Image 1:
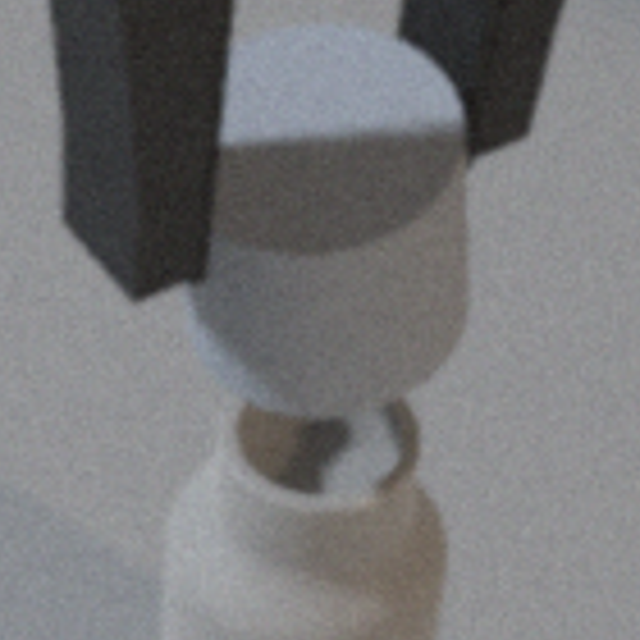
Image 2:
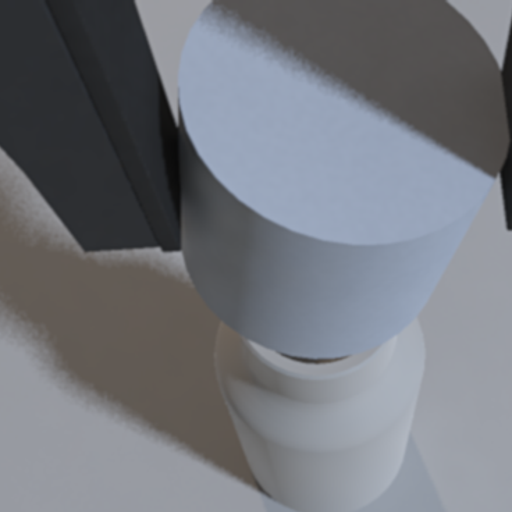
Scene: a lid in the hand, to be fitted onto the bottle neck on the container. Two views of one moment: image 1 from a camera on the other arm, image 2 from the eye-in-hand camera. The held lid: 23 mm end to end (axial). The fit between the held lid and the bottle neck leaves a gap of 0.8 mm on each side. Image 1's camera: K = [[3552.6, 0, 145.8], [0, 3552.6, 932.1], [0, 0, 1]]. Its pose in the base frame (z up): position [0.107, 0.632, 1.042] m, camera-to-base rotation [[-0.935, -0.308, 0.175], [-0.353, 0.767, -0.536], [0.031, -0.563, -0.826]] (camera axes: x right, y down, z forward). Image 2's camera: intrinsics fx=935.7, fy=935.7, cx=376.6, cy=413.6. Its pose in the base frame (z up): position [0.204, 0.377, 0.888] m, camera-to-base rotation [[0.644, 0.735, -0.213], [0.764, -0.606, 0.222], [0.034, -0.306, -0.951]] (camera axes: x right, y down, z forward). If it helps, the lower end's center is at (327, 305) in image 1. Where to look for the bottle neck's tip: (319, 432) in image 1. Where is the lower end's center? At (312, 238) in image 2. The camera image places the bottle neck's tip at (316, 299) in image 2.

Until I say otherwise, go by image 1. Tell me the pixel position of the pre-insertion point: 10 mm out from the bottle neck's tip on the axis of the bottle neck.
(327, 360)
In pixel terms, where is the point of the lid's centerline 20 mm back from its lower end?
(314, 160)
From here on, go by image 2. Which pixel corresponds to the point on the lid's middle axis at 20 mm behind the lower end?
(344, 117)
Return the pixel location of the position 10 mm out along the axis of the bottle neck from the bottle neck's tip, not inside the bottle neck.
(314, 260)
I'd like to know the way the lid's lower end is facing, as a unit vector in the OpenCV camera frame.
[-0.19, 0.31, 0.93]
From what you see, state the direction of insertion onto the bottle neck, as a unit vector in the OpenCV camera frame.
[-0.03, 0.31, 0.95]
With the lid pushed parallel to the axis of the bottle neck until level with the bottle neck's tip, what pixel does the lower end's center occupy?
(317, 306)
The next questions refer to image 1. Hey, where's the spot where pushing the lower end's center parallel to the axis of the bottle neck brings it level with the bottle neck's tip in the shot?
(314, 427)
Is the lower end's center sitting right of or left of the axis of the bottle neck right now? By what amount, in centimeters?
Left, 0.1 cm
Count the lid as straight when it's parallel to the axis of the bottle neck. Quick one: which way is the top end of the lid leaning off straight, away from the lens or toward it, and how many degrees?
Toward the lens, 6°
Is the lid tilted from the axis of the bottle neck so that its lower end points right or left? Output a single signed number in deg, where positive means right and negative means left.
7
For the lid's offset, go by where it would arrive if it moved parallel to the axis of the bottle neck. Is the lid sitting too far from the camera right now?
Yes
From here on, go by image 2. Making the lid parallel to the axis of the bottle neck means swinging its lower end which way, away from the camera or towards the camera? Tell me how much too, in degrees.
0 degrees
